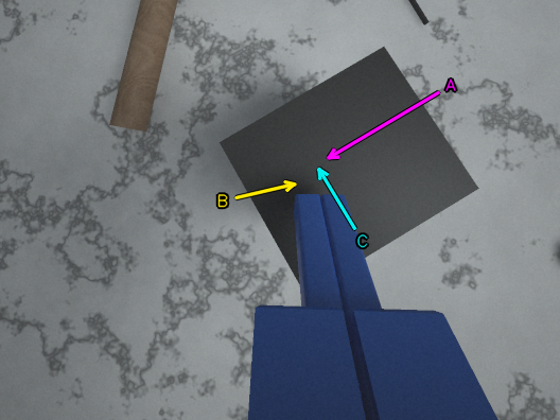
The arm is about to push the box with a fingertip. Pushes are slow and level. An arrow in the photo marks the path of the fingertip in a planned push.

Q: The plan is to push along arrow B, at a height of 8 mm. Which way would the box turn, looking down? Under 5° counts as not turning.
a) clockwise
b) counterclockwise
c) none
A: b
